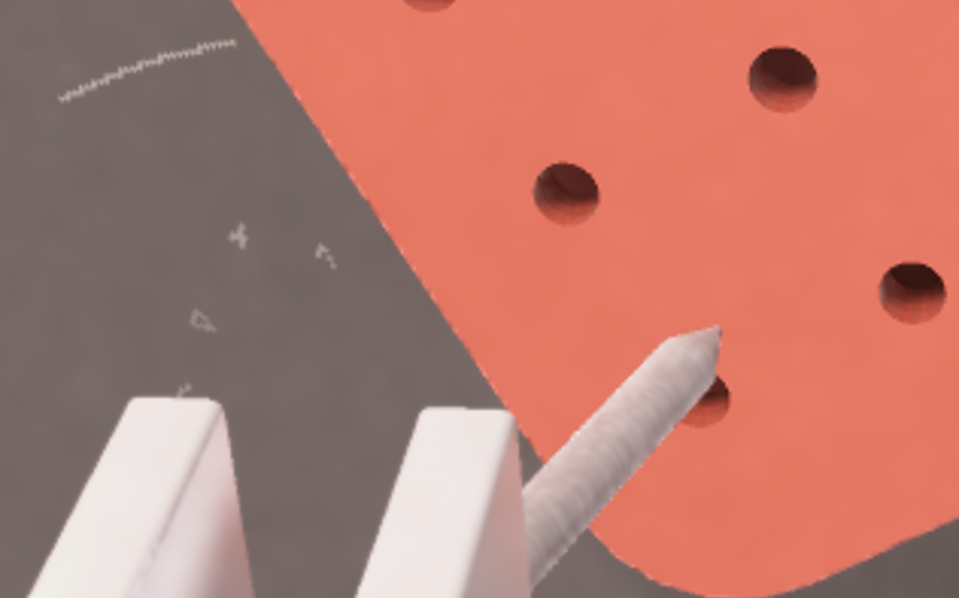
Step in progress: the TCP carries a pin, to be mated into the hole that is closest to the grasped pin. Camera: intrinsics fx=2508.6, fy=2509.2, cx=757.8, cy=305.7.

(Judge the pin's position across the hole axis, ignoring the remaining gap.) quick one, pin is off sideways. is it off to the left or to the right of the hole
to the right
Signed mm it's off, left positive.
-1.4 mm
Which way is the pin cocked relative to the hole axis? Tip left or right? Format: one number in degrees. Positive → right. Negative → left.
11
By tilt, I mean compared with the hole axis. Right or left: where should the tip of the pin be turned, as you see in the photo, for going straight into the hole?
left
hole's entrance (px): (782, 80)
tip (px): (717, 330)
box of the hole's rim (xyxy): [748, 46, 817, 113]
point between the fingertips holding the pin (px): (347, 555)
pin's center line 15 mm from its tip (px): (592, 467)
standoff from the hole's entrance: 33.4 mm
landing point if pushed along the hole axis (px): (805, 91)
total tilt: 11°
